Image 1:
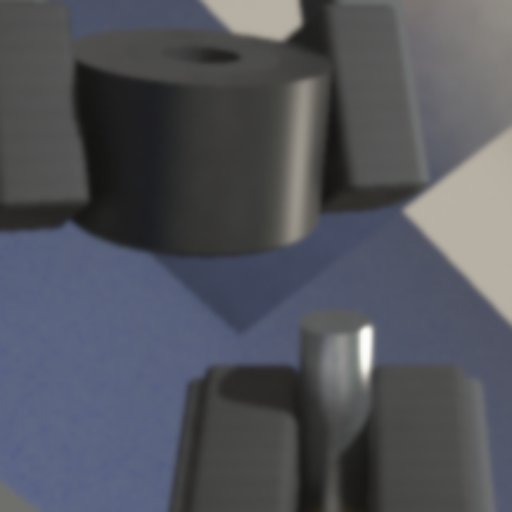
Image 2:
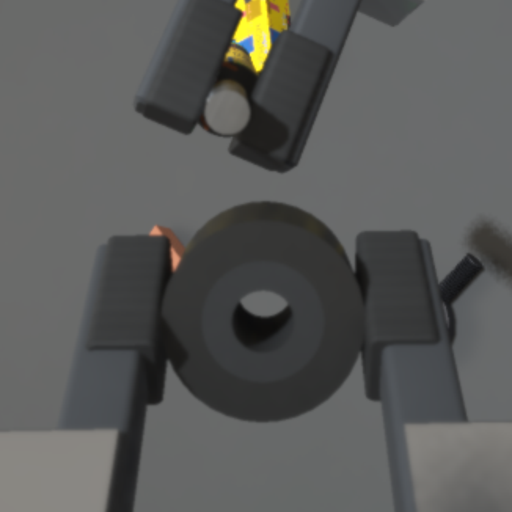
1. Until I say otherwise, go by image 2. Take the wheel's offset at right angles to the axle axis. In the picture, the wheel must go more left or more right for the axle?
More left

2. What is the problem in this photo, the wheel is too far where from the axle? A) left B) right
B

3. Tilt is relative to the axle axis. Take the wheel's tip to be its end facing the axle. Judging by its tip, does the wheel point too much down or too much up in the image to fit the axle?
down

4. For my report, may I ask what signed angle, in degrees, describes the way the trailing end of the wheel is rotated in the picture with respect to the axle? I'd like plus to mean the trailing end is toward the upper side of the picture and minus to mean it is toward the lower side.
+3°

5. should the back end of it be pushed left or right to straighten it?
right

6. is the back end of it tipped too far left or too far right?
left

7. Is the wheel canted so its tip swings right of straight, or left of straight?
Right

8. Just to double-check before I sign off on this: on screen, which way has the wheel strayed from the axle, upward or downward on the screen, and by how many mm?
Downward, 30.5 mm
